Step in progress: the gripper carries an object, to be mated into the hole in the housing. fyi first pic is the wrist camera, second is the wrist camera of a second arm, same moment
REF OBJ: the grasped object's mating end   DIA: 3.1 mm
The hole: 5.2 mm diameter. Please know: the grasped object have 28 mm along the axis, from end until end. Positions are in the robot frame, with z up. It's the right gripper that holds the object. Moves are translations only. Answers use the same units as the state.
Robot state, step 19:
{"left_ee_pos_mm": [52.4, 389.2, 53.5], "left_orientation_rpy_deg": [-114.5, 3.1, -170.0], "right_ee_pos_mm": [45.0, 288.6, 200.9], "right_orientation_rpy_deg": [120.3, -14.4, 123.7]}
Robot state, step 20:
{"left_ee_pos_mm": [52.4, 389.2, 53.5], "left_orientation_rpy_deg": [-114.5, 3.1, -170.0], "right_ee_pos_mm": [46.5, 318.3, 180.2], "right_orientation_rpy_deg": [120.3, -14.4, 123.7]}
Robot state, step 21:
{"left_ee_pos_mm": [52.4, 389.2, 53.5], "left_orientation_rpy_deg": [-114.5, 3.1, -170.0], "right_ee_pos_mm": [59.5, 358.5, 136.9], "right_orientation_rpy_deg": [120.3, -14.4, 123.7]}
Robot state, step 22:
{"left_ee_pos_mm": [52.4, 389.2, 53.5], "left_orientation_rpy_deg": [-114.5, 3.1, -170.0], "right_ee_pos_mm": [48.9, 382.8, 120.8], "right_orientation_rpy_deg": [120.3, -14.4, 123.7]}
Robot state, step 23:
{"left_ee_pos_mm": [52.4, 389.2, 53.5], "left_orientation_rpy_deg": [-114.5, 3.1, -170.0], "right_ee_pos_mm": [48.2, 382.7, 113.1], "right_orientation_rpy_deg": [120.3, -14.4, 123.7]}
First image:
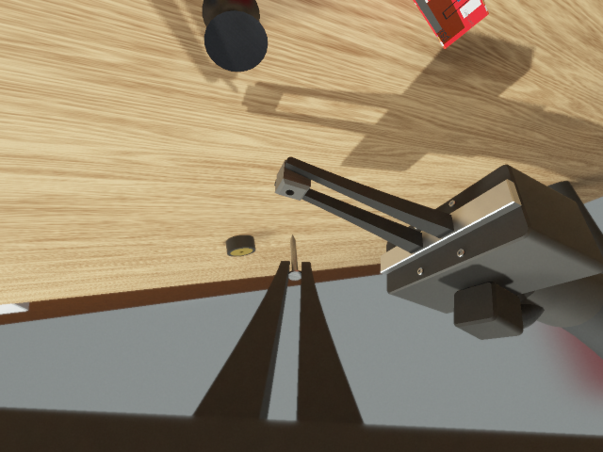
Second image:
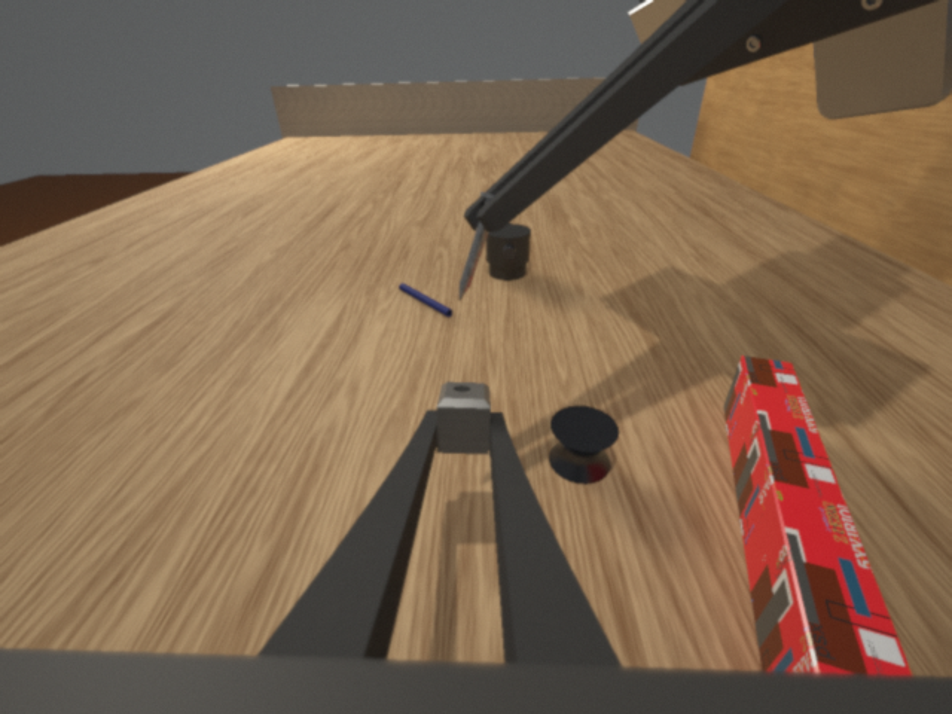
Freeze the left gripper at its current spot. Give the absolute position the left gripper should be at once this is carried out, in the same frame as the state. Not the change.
[52.4, 389.2, 53.5]
